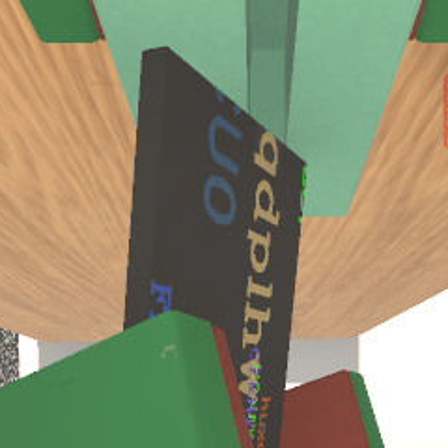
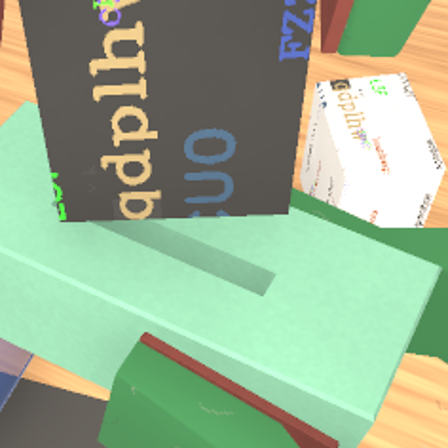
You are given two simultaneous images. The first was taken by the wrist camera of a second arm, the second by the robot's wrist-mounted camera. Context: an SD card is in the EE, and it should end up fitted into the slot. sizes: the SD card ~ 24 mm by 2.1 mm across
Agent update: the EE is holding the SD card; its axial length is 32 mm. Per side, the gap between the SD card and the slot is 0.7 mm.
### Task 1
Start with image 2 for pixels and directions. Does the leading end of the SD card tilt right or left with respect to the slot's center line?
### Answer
Right
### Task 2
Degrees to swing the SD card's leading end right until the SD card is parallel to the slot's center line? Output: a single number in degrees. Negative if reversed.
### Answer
-7
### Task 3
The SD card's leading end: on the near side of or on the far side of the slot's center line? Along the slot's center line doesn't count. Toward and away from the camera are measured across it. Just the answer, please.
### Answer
Far side
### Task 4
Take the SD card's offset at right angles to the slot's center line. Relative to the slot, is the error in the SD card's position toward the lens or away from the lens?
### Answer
Away from the lens
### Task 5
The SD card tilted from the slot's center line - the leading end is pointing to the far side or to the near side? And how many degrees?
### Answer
8 degrees to the near side
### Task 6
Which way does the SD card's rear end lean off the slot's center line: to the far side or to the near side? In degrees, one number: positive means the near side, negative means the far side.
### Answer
-8
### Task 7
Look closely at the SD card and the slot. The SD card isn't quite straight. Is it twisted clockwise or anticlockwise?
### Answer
anticlockwise
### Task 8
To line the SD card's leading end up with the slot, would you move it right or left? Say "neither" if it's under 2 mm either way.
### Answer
neither
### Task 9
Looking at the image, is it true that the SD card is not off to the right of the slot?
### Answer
No
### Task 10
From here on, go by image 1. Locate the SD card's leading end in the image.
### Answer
(240, 115)
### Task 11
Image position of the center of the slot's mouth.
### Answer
(268, 98)
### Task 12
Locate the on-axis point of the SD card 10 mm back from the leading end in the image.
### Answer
(229, 239)
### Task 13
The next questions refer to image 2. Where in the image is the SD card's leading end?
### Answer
(172, 213)
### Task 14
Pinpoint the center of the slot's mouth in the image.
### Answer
(161, 238)
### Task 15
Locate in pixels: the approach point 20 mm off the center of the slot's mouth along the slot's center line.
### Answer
(177, 51)
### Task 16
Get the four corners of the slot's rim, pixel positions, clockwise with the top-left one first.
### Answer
(67, 185), (276, 273), (263, 296), (50, 204)
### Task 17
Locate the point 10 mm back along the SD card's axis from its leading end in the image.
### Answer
(170, 120)
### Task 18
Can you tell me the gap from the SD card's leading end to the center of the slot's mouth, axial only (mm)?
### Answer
1.5
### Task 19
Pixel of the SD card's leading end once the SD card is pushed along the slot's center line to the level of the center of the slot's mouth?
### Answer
(171, 224)
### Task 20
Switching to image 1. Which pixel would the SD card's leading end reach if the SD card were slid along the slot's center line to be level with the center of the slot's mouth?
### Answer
(240, 97)
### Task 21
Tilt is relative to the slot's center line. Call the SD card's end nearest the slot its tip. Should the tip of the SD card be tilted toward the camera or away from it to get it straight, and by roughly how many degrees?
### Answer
Away from the camera, 9°
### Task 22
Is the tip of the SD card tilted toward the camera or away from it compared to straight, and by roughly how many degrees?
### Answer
Toward the camera, 9°
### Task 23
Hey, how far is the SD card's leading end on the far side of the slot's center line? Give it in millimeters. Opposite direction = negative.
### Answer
0.0
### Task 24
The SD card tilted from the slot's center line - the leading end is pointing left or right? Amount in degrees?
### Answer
4 degrees right
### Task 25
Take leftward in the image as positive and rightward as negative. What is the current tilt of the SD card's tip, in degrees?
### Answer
-4°
